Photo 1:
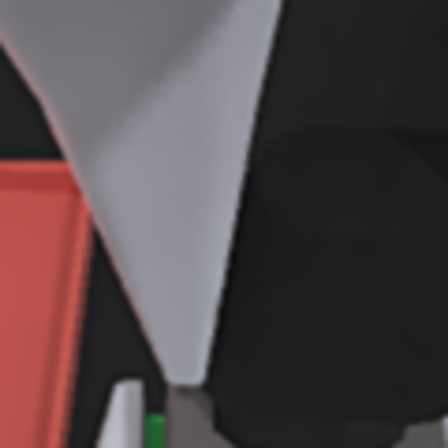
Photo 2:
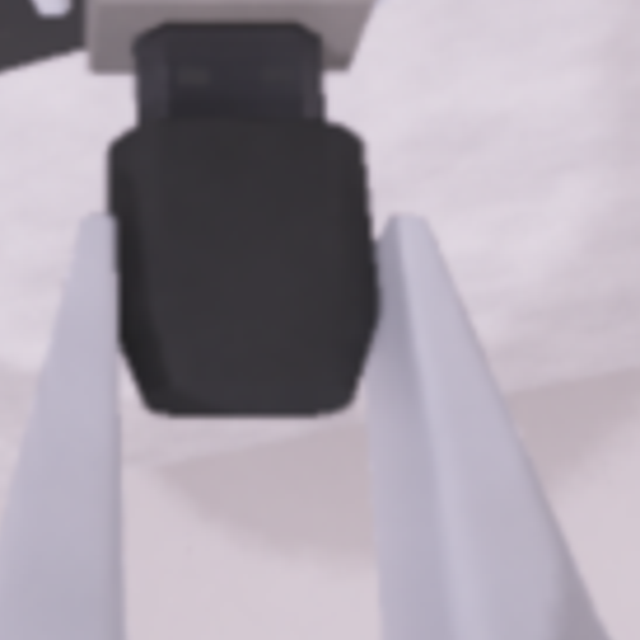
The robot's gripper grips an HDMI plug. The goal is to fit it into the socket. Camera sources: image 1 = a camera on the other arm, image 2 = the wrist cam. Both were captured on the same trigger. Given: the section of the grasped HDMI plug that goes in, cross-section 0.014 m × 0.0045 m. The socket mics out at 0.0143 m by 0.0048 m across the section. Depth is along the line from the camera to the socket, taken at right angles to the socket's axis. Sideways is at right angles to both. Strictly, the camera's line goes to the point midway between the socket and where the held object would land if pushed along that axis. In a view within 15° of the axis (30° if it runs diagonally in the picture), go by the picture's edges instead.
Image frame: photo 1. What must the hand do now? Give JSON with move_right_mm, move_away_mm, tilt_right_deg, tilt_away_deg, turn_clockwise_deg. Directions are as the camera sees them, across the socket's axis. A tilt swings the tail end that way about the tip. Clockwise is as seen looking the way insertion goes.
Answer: {"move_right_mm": 0.0, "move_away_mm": 0.0, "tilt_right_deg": 0, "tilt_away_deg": 0, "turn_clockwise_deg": 0}
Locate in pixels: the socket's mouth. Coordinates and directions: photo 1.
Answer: x=308, y=428
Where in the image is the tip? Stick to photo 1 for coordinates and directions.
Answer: x=309, y=427
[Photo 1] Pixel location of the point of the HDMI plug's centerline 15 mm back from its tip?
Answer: x=345, y=316
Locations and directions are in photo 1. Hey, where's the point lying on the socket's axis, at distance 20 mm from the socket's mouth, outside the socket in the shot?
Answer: x=359, y=272
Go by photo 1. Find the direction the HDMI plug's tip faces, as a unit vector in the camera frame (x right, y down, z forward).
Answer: [0.01, 0.49, 0.87]
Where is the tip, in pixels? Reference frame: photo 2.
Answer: x=227, y=40
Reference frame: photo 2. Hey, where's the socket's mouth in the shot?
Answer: x=227, y=39
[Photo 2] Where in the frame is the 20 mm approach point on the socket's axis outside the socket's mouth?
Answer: x=241, y=284
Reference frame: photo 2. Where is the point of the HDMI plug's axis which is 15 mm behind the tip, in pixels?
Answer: x=238, y=222
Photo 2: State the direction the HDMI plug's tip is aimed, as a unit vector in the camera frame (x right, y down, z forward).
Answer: [0.00, -0.92, 0.39]
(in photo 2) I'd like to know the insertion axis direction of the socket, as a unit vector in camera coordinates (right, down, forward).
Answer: [0.00, -0.92, 0.39]
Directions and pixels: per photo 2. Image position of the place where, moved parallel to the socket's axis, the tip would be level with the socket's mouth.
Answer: x=227, y=39
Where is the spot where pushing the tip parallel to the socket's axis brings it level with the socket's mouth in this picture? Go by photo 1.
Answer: x=308, y=428
